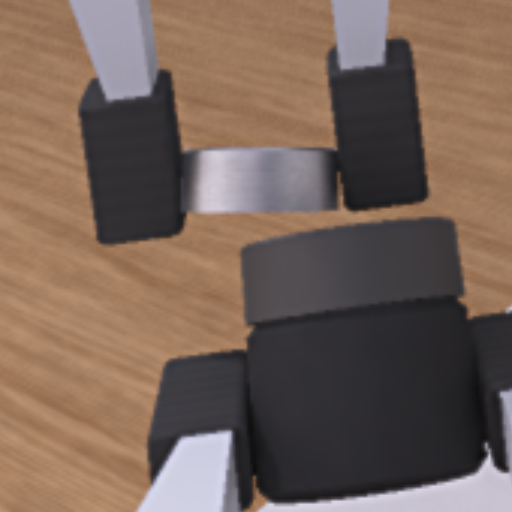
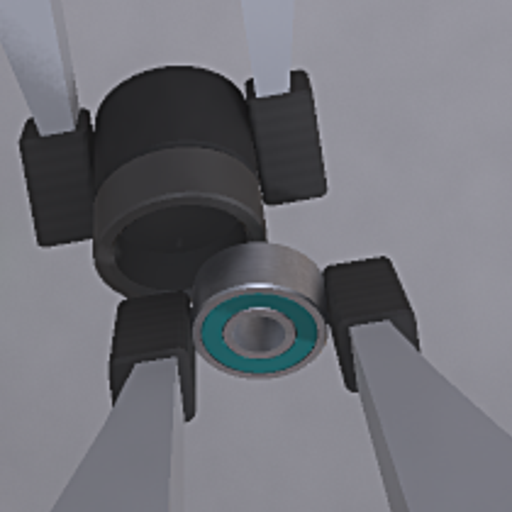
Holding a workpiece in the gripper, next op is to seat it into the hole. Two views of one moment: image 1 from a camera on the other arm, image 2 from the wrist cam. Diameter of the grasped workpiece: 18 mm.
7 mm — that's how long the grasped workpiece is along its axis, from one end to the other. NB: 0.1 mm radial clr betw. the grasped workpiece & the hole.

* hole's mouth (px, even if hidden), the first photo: [348, 234]
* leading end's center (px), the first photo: [260, 211]
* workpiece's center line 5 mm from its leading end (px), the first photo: [261, 164]
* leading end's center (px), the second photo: [259, 290]
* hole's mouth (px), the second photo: [181, 253]
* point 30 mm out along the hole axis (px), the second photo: [197, 490]
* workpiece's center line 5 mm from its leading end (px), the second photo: [259, 323]
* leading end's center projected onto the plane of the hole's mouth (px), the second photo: [255, 263]
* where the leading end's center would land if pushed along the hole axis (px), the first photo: [263, 249]
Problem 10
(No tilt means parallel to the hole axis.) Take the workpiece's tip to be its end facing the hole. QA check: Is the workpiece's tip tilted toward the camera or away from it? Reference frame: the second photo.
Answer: The tip is tilted 6° away from the camera.
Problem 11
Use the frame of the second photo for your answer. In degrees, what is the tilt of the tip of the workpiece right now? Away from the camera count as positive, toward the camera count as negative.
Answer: +6°
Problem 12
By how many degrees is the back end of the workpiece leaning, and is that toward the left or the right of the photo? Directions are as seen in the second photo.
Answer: 7°, toward the left.
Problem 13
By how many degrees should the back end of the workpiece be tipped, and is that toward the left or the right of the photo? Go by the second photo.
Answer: 7°, toward the right.
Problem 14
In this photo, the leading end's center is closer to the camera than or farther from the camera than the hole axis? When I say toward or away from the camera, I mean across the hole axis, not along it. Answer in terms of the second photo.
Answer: farther
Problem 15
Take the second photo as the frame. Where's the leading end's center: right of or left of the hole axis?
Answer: right
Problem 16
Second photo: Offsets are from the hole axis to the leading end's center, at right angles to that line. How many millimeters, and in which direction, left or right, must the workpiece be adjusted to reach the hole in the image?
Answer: 9.9 mm, left
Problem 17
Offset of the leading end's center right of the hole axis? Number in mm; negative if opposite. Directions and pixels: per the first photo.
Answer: -9.5
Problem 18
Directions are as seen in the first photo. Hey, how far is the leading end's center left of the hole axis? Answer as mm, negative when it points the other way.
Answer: +9.5
